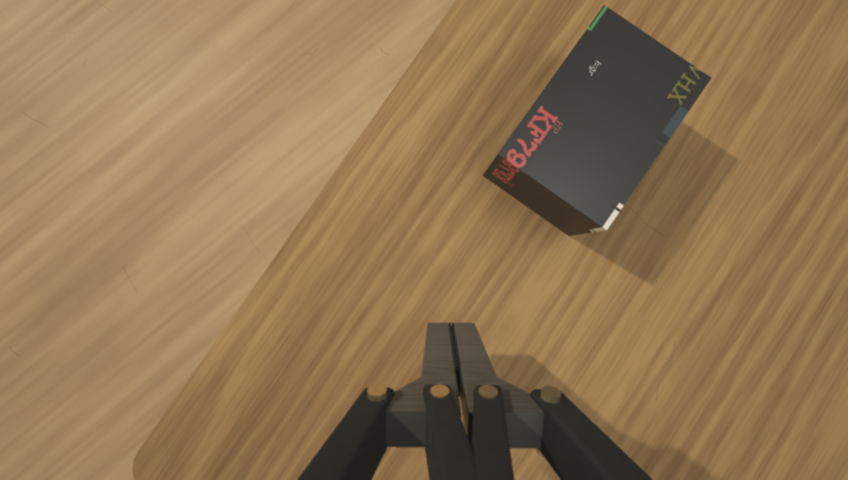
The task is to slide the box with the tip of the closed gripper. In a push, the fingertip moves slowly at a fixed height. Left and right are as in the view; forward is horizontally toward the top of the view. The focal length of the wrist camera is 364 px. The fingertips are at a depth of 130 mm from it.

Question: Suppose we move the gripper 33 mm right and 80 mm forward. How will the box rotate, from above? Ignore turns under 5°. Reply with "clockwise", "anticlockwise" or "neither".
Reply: clockwise

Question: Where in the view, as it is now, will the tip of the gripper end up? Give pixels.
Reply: (538, 116)

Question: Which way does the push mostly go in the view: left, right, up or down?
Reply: up

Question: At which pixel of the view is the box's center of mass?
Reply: (584, 132)

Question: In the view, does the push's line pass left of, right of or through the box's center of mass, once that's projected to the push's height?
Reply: Left of it

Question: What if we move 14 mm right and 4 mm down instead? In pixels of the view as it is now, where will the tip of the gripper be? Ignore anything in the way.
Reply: (487, 334)
